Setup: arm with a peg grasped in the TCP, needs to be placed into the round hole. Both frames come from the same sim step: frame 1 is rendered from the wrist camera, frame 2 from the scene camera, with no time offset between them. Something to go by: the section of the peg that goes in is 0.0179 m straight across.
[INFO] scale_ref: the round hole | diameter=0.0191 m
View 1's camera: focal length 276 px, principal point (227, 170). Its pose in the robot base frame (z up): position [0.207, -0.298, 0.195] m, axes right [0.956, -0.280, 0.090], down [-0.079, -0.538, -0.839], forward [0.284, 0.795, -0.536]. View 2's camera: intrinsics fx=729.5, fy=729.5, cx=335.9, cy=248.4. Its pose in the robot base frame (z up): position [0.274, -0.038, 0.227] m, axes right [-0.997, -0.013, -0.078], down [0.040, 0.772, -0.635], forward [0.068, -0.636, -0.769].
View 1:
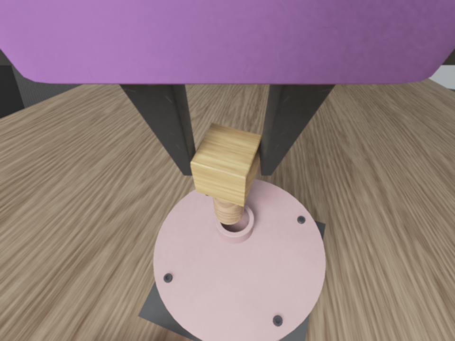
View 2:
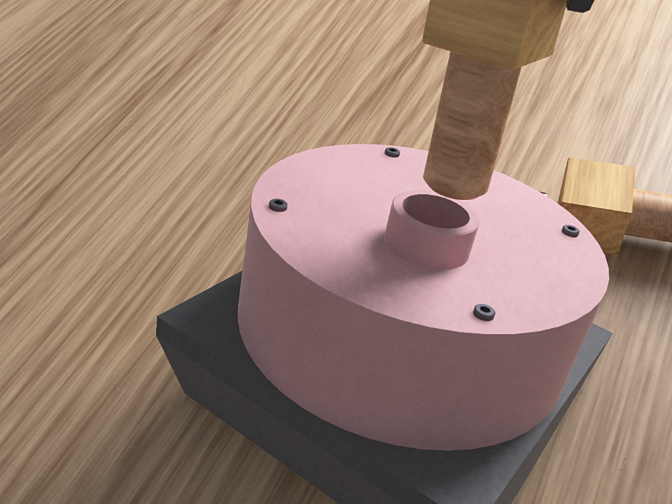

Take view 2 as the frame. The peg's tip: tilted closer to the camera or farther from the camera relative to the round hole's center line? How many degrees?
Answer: Closer, 1°

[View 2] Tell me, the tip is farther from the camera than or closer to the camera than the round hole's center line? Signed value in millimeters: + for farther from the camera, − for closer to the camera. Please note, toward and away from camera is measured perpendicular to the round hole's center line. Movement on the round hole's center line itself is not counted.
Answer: -0.5

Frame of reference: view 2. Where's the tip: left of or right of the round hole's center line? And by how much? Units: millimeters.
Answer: Right, 3.1 mm

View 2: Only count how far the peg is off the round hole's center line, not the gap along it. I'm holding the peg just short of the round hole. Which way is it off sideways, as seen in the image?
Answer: Right.

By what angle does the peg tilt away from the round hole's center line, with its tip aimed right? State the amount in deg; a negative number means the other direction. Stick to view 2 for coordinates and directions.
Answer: 2

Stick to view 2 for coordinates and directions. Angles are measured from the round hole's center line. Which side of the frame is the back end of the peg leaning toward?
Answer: Left
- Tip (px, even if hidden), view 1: (229, 212)
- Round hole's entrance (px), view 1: (234, 218)
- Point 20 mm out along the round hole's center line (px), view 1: (233, 203)
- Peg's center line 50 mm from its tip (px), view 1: (227, 165)
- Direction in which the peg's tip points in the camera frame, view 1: [0.02, 0.56, 0.83]
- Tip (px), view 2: (454, 188)
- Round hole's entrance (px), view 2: (436, 210)
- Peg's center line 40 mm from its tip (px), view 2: (490, 40)
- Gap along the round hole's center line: 8.2 mm
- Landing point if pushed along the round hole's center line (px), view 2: (446, 214)
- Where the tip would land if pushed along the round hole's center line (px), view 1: (229, 217)
